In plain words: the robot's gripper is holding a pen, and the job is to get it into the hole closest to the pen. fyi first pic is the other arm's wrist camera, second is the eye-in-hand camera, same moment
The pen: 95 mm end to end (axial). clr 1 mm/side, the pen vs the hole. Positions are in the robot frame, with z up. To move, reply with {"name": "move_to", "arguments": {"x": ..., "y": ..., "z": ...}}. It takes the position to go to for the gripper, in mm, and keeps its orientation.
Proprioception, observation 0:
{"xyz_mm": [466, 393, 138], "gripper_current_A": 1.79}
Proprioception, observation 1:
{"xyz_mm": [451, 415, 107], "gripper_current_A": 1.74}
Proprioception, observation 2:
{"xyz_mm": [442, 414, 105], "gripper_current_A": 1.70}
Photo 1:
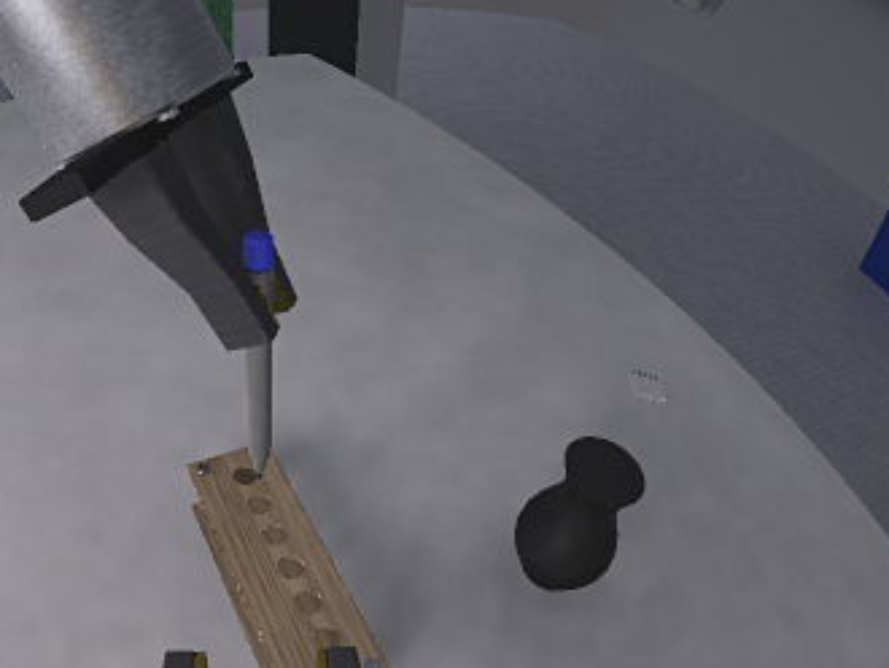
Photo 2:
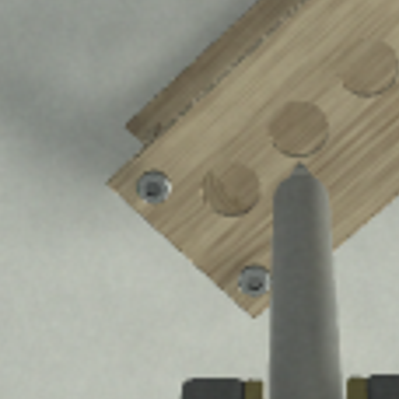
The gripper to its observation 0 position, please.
{"name": "move_to", "arguments": {"x": 466, "y": 393, "z": 138}}

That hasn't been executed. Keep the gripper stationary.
{"name": "move_to", "arguments": {"x": 442, "y": 414, "z": 105}}
